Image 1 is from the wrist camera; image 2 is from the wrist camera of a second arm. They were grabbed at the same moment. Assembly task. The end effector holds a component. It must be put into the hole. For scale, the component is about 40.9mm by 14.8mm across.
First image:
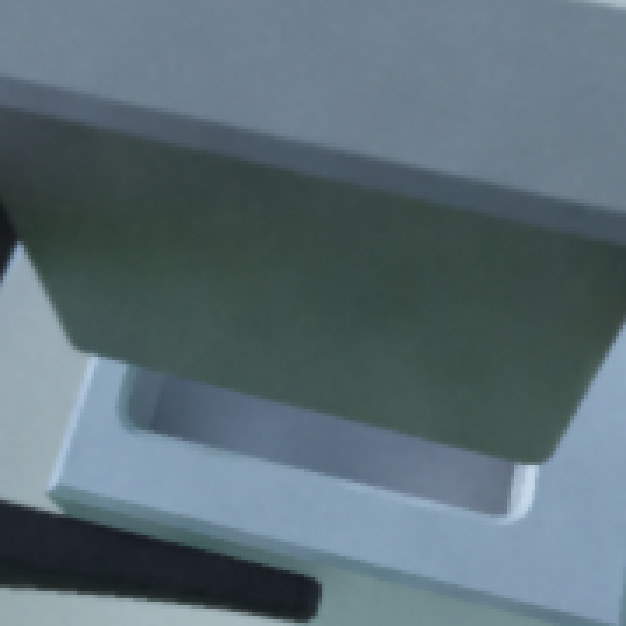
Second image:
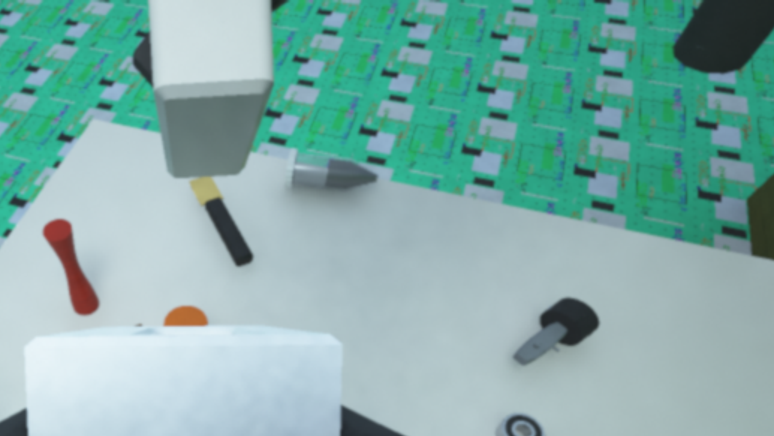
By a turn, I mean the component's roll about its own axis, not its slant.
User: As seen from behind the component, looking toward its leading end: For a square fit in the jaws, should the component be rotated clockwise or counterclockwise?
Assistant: counterclockwise

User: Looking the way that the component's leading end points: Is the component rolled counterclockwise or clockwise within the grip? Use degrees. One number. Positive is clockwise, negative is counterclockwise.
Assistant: 15

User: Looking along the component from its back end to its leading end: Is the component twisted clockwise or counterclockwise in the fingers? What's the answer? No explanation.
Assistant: clockwise
